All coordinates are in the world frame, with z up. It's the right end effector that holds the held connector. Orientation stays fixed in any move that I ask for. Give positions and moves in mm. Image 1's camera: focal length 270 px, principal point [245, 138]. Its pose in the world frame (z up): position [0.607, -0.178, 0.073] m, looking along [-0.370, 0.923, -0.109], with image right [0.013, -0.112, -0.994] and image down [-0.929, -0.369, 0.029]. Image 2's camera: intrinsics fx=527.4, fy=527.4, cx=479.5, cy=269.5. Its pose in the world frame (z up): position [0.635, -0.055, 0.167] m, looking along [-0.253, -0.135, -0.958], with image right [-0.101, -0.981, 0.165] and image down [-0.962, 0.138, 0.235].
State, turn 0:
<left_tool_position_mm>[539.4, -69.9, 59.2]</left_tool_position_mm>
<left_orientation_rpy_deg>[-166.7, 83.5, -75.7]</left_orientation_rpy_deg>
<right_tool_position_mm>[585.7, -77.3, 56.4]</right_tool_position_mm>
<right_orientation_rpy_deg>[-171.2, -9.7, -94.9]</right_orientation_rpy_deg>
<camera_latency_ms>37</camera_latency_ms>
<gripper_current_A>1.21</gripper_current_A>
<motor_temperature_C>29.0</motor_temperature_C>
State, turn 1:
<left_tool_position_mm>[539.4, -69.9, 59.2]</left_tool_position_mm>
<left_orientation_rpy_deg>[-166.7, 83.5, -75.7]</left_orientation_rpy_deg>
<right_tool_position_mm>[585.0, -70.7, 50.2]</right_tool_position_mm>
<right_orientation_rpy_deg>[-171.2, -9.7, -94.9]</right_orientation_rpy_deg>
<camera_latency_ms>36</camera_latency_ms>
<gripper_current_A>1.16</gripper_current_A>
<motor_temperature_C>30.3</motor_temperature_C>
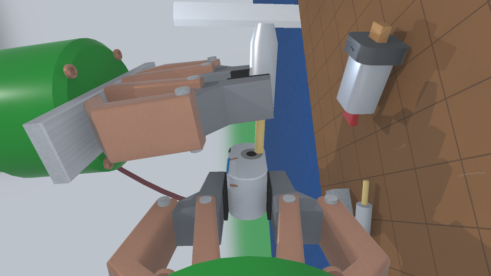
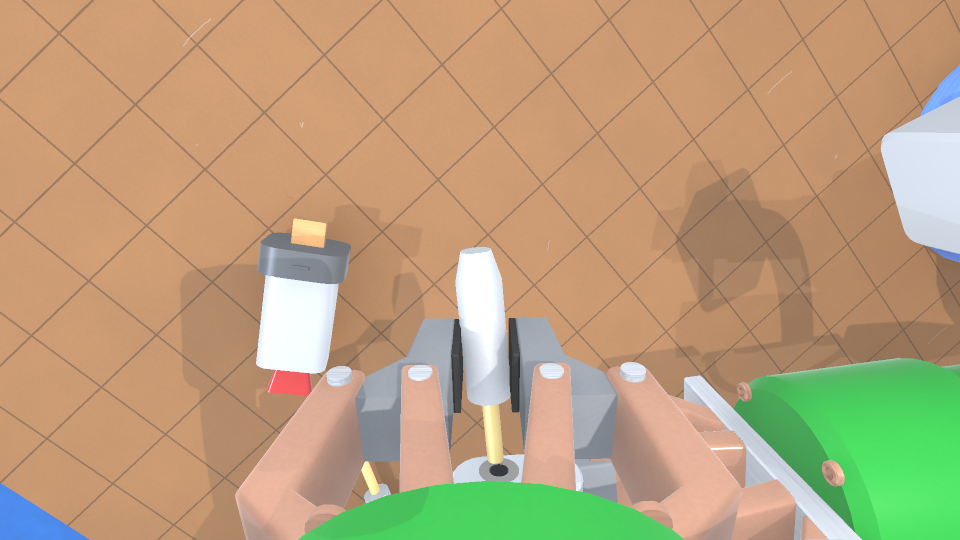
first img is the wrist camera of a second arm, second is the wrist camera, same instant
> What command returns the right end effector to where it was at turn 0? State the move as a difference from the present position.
[0.7, -6.6, 6.2]
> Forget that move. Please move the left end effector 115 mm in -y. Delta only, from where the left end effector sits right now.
[0.0, -115.0, 0.0]
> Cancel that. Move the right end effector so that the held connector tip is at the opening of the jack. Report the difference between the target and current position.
[-0.4, -0.1, 3.3]
